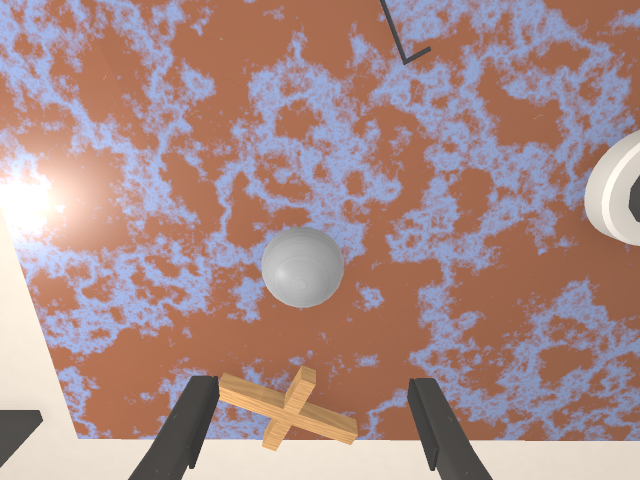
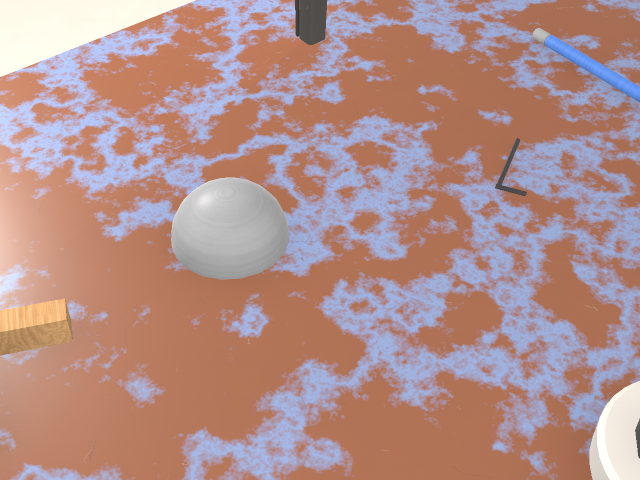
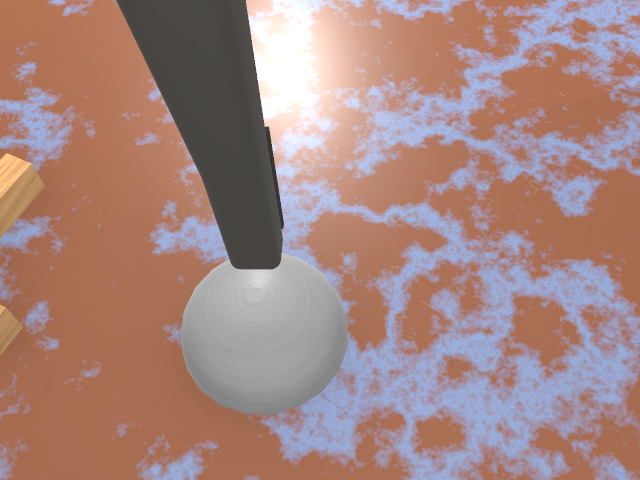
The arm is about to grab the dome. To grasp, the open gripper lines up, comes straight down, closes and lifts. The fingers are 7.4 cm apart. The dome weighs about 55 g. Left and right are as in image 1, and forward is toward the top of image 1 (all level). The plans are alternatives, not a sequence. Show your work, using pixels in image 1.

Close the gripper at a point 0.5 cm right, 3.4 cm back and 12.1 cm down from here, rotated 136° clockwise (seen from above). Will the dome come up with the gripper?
Open fingertips: [288, 329] and [359, 272]
Their height above the table: 3.4 cm
Way in: clear.
Between the pads: nothing. They close 0.4 cm short of it.
Answer: No

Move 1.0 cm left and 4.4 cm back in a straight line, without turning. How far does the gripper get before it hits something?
Path of the gripper's tip: [313, 386] to [291, 465]
Height above the table: 15.6 cm to 15.6 cm
Nothing is in the way.
Answer: All the way

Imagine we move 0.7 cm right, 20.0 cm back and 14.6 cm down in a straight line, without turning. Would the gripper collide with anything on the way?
Path of the gripper's tip: [313, 386] to [323, 430]
Height above the table: 15.6 cm to 1.0 cm
After 23.4 cm, a finger hits the cross-shaped block at [285, 432].
Answer: Yes.
